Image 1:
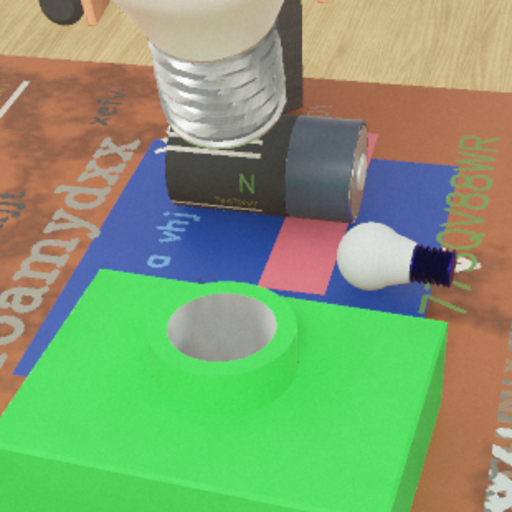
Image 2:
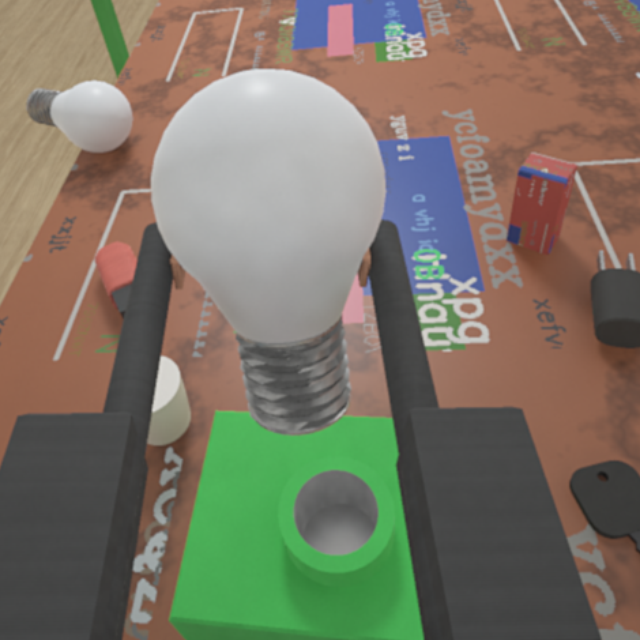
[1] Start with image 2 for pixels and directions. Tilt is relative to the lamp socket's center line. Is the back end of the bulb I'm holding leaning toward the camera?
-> No.

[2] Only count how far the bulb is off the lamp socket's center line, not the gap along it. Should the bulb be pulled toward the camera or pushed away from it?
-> pulled

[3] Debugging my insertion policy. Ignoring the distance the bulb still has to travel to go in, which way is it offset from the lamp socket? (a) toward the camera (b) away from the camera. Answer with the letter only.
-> b

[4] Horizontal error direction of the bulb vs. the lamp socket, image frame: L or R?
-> L

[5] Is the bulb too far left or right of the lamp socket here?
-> left
